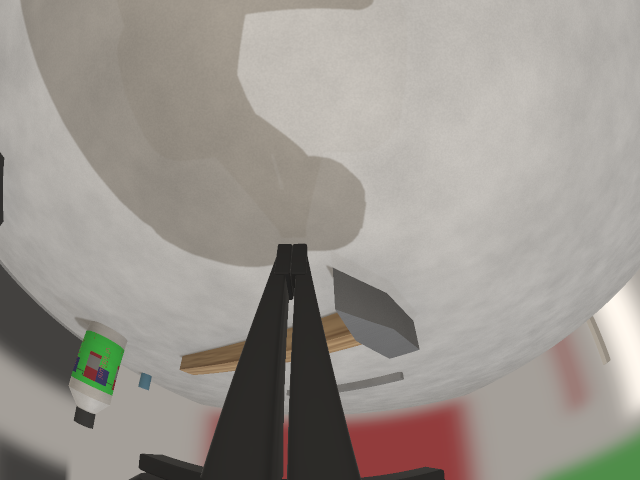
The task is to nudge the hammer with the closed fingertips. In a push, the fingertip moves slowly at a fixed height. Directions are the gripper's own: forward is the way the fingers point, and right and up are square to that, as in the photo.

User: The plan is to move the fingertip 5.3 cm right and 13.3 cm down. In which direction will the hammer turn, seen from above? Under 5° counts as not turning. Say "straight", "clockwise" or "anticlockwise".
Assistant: anticlockwise
